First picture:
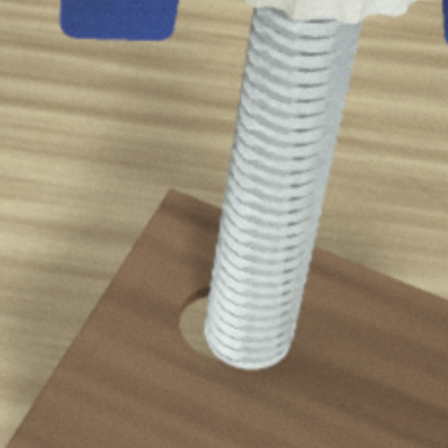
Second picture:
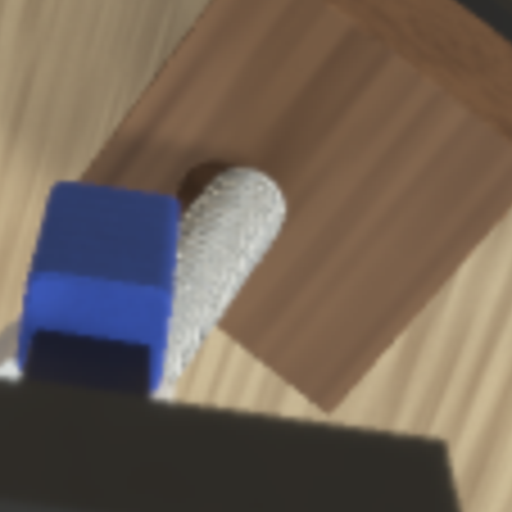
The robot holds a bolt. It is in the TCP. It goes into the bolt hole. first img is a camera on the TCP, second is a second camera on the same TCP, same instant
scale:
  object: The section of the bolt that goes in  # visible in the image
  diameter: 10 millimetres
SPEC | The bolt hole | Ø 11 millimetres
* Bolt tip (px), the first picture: [247, 337]
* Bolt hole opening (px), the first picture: [226, 322]
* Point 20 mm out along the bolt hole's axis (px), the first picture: [249, 207]
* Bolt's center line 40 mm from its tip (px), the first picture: [298, 62]
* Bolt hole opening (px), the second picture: [219, 202]
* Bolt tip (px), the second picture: [247, 204]
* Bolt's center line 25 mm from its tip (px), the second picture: [179, 294]
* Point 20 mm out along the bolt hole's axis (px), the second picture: [173, 270]
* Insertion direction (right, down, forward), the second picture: [0.30, -0.23, 0.93]
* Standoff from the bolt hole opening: 2.7 mm
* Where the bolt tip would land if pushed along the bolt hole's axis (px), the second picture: [252, 196]
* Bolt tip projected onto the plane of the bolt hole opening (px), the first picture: [244, 350]
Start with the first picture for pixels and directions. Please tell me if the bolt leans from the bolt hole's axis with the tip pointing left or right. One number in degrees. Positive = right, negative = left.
1
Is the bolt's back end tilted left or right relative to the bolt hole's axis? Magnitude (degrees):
Left, 1°
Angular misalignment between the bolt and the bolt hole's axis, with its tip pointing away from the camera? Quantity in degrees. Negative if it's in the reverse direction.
-2
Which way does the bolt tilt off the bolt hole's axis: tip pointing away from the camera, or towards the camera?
Towards
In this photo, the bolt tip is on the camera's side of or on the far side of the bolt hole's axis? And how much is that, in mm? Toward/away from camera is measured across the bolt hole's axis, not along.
Camera's side, 3.5 mm
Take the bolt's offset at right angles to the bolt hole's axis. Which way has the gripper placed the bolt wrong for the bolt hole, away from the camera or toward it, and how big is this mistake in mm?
Toward the camera, 3.5 mm.
